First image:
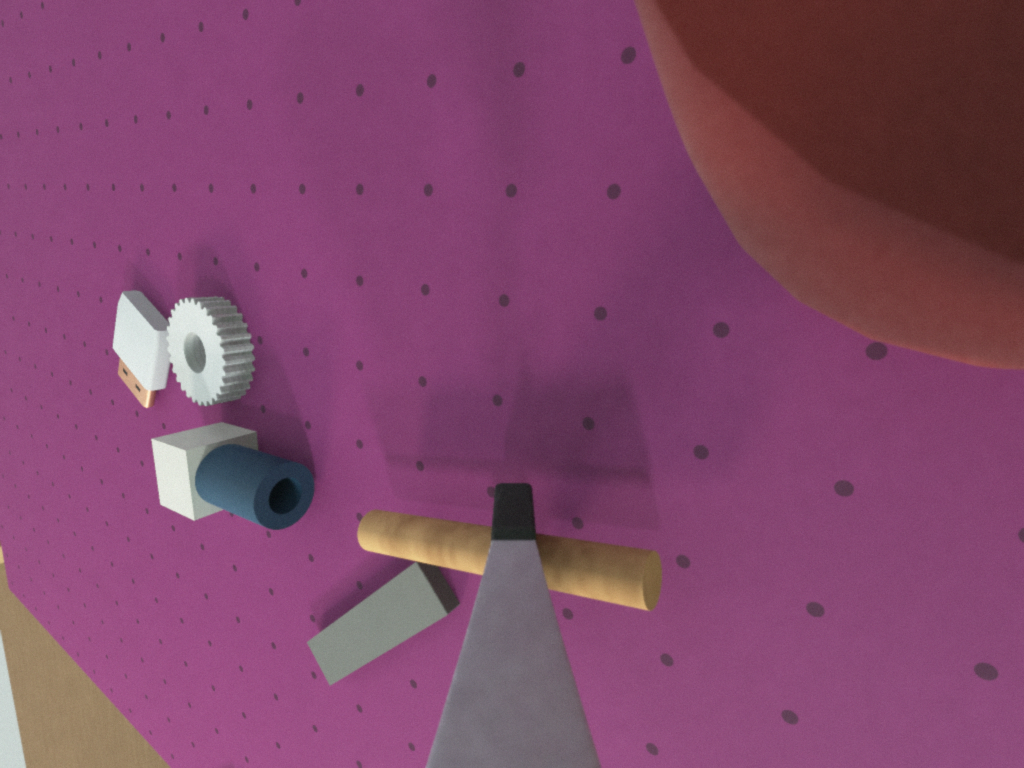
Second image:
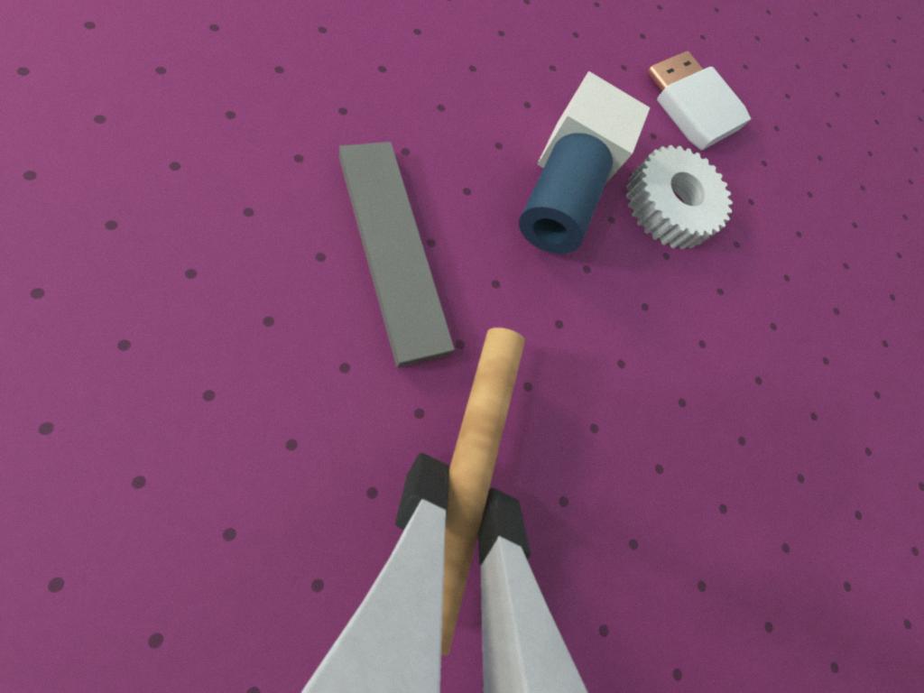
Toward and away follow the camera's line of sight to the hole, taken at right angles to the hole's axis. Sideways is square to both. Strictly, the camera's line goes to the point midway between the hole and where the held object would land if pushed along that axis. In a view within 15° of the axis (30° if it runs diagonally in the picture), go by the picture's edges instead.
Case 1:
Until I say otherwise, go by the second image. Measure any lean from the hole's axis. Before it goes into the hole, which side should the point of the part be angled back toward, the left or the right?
It should be angled back toward the right.
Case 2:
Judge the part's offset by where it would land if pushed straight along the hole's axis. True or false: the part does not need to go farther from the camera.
False
